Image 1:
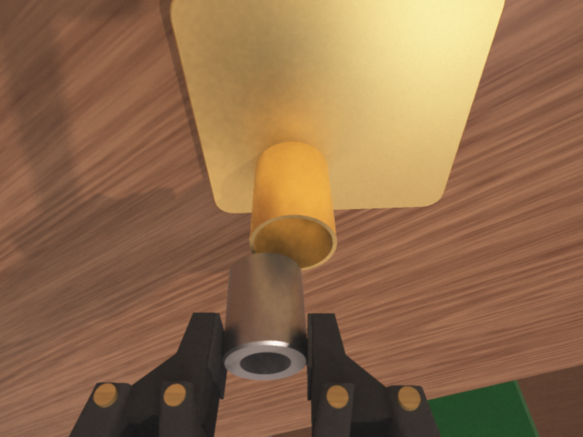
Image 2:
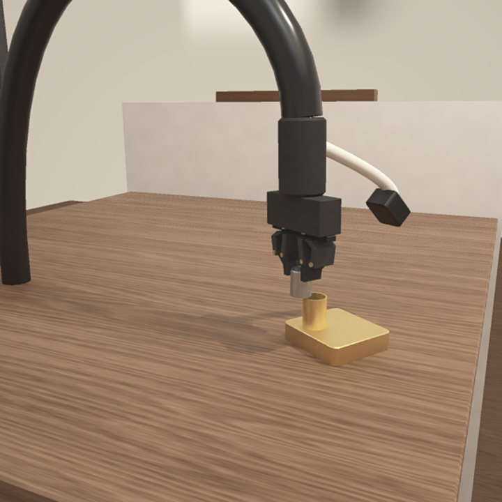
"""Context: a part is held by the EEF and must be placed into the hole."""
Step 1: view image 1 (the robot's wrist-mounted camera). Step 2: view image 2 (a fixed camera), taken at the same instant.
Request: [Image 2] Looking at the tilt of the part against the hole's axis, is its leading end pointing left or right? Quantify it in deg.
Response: 1.2° left
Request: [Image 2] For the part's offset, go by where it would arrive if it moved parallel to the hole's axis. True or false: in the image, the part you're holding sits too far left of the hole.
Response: True
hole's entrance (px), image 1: [293, 245]
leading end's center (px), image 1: [265, 275]
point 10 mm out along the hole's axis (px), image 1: [293, 273]
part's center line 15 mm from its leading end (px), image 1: [265, 318]
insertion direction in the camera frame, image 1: [-0.01, -0.72, 0.69]
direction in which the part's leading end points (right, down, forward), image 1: [-0.05, -0.72, 0.69]
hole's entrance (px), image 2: [314, 296]
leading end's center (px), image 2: [300, 294]
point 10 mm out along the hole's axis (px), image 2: [315, 287]
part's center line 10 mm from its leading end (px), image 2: [300, 285]
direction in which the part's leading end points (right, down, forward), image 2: [-0.01, 0.96, 0.28]
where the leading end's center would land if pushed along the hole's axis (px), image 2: [300, 296]
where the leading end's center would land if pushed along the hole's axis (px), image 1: [265, 271]
